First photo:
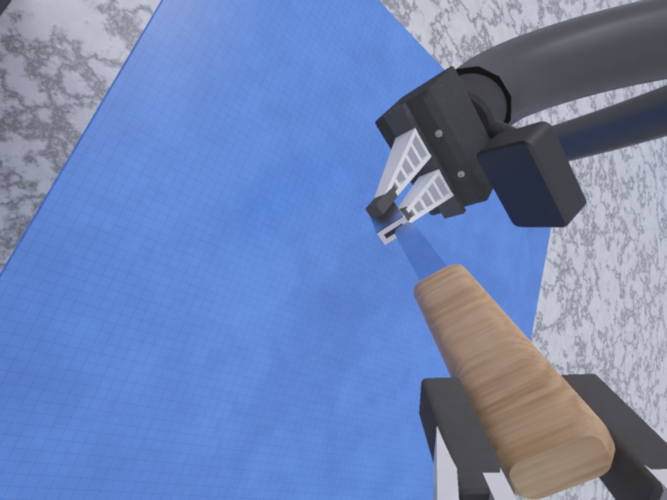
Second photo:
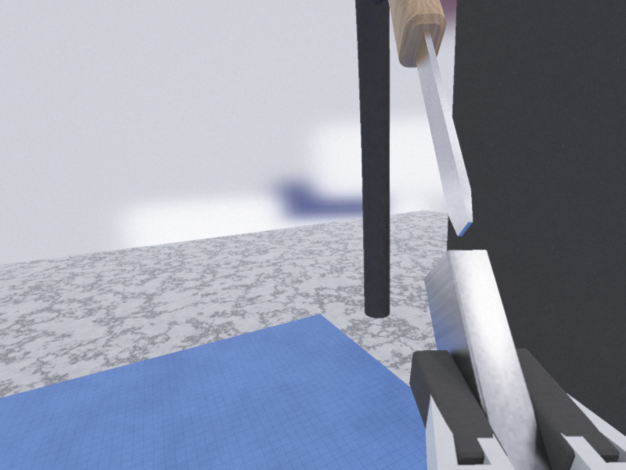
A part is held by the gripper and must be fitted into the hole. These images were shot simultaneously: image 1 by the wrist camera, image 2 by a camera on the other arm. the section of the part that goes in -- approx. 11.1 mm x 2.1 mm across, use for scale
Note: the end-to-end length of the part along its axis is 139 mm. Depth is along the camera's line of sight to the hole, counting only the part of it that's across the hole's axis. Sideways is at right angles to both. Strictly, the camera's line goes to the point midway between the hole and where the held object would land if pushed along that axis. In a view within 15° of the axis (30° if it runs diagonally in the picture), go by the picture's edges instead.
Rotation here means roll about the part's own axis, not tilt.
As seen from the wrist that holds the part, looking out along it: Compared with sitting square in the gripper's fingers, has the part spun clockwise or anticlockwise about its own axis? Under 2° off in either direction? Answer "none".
anticlockwise

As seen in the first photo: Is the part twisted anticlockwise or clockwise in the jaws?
anticlockwise
